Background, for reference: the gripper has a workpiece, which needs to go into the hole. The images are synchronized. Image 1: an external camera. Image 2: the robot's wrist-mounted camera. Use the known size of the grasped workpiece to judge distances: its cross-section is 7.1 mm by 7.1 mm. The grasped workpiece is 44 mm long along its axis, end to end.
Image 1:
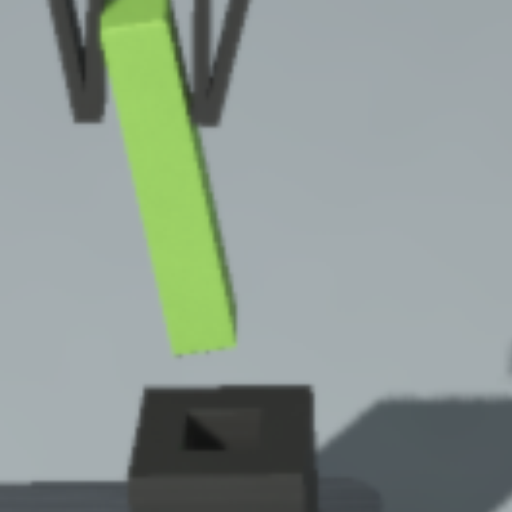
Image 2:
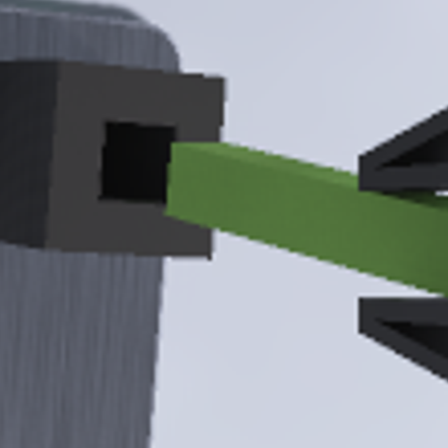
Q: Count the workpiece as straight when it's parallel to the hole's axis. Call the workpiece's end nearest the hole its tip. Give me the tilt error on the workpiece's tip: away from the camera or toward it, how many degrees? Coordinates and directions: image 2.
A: Toward the camera, 9°
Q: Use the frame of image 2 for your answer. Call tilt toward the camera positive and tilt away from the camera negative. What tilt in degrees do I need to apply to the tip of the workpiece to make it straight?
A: -9°
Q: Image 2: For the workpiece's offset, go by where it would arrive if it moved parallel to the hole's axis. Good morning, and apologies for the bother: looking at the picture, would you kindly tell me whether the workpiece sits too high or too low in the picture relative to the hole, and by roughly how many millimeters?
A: Too low, by 1.1 mm
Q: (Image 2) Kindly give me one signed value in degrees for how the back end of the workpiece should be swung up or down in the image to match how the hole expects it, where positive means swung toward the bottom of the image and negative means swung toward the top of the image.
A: -6°
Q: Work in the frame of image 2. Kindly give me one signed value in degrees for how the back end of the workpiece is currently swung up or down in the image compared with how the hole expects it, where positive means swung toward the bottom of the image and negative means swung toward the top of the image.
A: +6°
